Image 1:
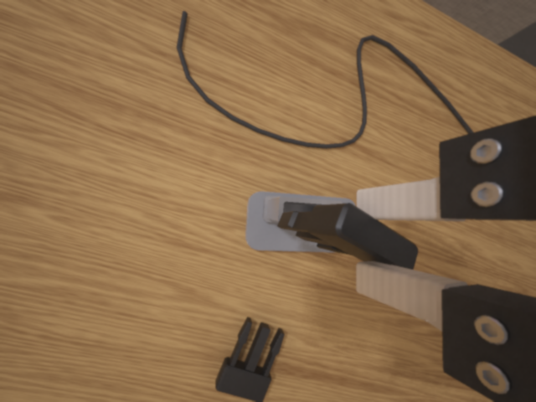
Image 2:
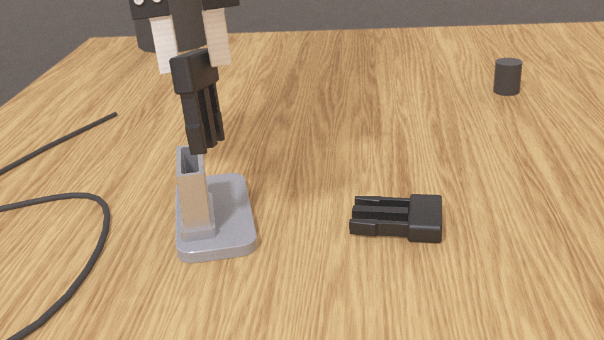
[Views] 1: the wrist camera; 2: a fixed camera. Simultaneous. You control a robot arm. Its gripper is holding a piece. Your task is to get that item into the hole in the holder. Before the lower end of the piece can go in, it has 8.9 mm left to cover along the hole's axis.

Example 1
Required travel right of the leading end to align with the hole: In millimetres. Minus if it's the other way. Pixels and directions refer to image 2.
-10.0
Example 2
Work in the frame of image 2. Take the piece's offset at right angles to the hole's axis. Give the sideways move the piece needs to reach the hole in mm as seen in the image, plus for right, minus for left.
-10.0 mm
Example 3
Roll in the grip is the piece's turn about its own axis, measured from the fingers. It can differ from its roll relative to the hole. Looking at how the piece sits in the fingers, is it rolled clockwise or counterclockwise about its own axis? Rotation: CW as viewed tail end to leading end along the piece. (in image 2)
Clockwise
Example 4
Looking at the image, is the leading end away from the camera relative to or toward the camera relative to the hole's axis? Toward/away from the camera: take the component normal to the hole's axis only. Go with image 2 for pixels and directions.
Toward
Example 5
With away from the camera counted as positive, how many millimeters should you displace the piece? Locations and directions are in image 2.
7.8 mm
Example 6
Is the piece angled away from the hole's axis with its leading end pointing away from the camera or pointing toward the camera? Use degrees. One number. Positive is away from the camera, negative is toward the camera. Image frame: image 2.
-11
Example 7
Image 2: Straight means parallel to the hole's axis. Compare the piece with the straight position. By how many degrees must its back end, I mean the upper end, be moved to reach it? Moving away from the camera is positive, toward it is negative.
-11°
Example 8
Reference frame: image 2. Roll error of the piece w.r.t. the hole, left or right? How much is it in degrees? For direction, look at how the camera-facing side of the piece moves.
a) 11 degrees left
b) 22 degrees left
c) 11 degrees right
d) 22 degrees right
b
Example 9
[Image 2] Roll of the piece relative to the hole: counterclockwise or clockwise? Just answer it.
Clockwise
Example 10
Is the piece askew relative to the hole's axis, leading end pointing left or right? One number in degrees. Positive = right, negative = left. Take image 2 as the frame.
2
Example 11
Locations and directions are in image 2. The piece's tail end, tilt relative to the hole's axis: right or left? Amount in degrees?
Left, 2 degrees
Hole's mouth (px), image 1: (310, 211)
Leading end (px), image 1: (302, 230)
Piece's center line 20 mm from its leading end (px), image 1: (328, 234)
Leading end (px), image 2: (208, 146)
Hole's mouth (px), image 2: (189, 159)
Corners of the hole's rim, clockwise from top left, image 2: (180, 147), (197, 145), (198, 171), (181, 174)
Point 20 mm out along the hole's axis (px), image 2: (184, 122)
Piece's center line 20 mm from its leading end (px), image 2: (201, 106)
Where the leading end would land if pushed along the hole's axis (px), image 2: (210, 163)
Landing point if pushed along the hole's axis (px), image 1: (296, 229)
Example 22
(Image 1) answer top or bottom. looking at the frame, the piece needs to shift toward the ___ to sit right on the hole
top
